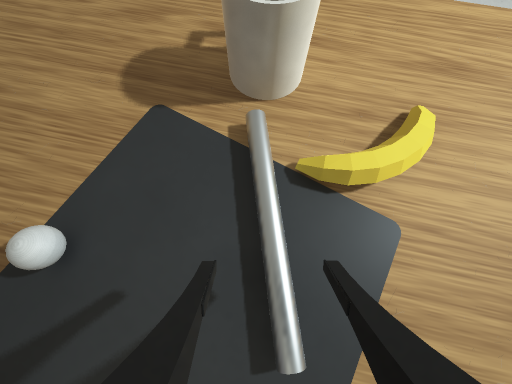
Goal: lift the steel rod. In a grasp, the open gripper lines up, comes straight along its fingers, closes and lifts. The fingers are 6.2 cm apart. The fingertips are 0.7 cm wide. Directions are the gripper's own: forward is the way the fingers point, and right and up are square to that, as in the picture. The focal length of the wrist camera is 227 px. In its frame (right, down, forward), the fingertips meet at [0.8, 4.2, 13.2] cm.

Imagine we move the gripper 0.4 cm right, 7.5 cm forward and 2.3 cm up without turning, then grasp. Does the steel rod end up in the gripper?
No.
